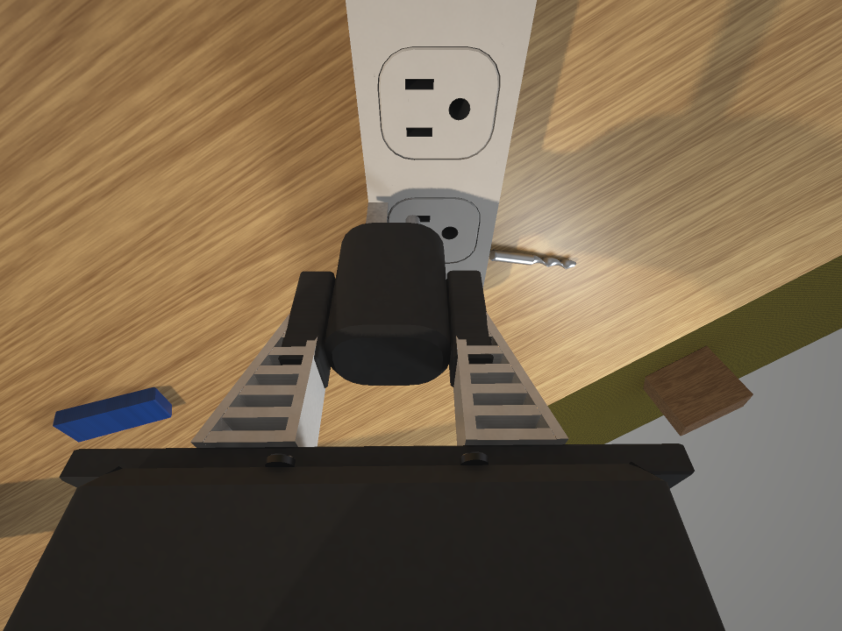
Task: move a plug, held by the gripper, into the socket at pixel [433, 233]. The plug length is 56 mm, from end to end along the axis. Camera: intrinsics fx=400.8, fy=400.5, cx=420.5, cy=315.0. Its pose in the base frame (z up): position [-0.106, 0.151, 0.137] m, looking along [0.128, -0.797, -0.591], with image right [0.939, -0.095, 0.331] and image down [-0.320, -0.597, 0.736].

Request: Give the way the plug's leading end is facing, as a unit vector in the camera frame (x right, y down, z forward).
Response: [-0.01, -0.78, 0.63]

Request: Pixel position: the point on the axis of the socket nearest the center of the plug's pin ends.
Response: [433, 240]

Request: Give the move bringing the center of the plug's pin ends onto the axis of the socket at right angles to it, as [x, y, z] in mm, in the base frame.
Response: [11.5, -10.5, 4.2]

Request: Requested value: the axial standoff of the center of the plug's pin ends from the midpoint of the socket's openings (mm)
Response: 4.2 mm

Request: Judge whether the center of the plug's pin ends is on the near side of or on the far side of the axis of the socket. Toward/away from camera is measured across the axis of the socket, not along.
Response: near side

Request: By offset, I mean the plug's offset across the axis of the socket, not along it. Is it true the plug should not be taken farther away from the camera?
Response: No

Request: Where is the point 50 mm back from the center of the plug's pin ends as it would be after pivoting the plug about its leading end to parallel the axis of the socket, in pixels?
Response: [389, 342]

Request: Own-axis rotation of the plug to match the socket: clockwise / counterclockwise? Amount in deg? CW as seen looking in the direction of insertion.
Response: 0.0 degrees

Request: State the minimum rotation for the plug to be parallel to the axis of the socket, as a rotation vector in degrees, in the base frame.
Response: [0, 0, 0]

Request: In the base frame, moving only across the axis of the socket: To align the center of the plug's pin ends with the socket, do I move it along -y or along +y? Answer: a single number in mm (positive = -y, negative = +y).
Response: +10.5

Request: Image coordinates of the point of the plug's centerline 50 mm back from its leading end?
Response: [389, 342]

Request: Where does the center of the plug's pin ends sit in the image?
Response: [395, 219]

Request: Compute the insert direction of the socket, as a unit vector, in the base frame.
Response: [0.32, -0.03, -0.95]

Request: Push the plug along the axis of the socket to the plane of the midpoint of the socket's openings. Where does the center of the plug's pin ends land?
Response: [395, 212]
